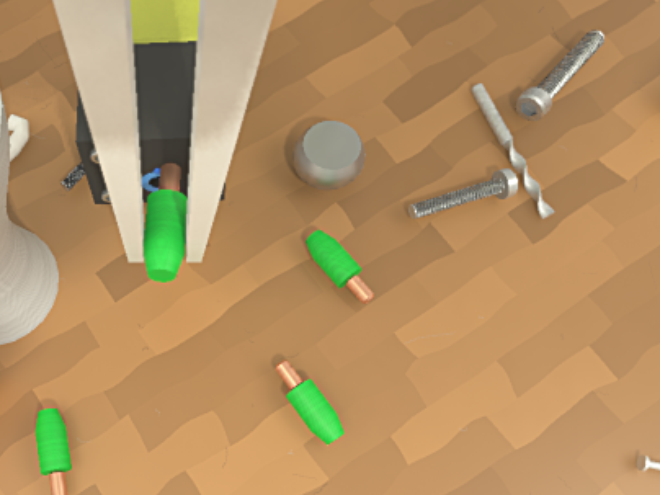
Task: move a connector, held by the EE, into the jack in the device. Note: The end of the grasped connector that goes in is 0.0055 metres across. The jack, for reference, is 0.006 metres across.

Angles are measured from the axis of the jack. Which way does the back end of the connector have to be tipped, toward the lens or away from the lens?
Away from the lens
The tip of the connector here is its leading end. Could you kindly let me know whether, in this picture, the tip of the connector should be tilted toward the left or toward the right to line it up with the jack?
The tip should be tilted toward the left.
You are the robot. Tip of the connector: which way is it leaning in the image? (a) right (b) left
a
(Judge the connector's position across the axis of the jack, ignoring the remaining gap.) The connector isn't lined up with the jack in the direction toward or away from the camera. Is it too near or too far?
Too near
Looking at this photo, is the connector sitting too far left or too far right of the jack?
It's sitting too far right.
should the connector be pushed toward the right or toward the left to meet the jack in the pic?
toward the left
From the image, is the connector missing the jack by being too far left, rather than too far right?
No
